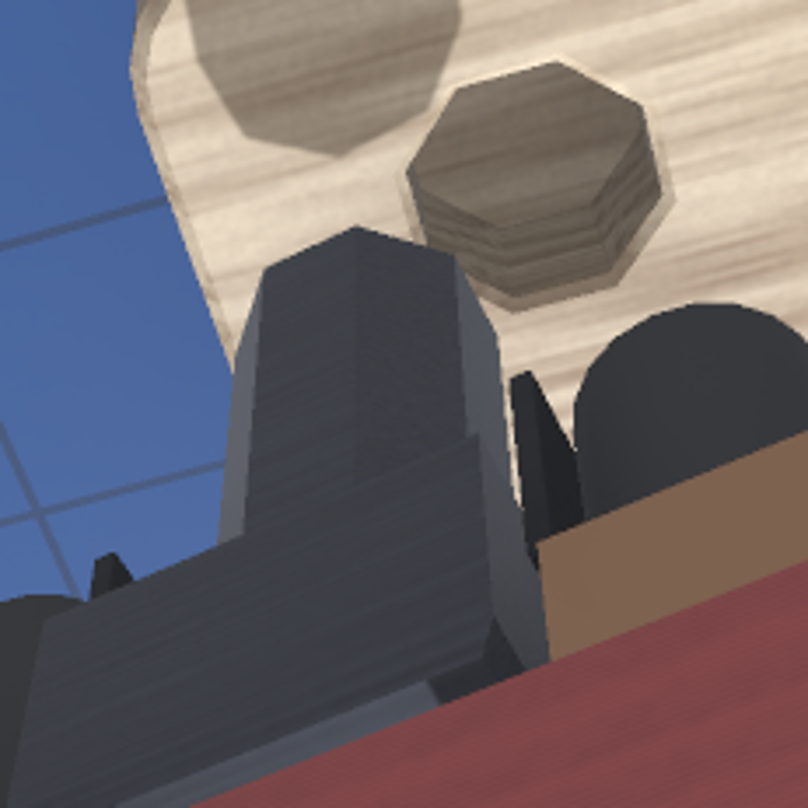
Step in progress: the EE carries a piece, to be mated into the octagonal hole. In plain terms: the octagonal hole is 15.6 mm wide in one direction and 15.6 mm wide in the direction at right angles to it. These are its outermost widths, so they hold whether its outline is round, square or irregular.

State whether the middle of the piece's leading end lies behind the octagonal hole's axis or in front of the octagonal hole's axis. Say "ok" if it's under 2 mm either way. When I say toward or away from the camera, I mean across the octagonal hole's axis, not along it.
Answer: behind

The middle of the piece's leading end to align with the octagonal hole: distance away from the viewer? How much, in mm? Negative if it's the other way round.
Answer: -3.6

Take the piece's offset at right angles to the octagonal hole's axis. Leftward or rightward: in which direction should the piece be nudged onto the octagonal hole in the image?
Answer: Rightward

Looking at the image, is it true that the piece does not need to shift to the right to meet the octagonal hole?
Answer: No

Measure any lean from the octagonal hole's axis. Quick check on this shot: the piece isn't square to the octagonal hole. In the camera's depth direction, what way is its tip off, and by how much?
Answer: Away from the camera, 2.0°

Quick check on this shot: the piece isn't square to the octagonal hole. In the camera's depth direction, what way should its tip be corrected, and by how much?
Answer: Toward the camera, 2.0°

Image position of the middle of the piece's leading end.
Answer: x=366, y=345

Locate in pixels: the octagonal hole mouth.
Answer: x=536, y=188

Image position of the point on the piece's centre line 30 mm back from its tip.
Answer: x=366, y=628

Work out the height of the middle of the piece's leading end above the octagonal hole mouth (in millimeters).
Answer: 10.0 mm

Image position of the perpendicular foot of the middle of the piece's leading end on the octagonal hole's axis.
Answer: x=553, y=262

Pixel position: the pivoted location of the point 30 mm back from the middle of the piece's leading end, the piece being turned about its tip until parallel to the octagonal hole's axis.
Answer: x=391, y=641

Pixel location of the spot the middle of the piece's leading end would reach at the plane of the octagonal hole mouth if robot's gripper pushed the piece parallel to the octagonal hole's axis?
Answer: x=359, y=267

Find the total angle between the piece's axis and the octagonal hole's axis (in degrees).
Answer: 2.9 degrees
